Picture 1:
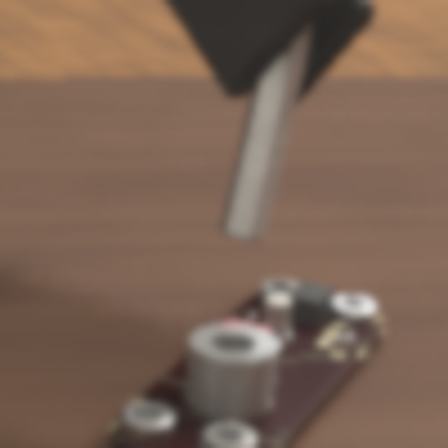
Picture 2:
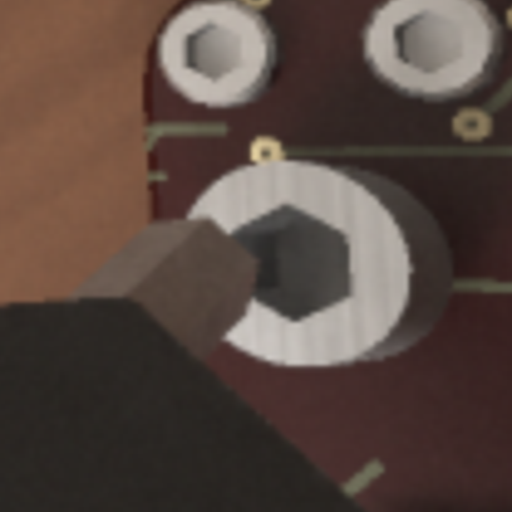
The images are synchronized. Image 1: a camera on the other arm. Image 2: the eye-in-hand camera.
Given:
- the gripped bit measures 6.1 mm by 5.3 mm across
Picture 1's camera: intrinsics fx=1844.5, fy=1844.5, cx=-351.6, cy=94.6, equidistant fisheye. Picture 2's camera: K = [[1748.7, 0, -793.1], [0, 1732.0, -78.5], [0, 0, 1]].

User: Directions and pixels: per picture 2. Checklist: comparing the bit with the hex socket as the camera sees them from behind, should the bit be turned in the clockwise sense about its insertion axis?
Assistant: No
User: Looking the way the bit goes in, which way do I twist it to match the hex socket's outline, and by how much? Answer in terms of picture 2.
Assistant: Counterclockwise, 21°
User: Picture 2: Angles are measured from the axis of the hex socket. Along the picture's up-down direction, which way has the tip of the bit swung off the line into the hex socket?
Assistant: Upward
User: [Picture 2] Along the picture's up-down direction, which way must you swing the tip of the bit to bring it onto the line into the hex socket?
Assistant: Downward
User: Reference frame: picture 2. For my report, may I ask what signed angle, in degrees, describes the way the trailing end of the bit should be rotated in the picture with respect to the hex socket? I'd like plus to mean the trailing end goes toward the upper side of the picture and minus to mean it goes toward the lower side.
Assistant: +21°
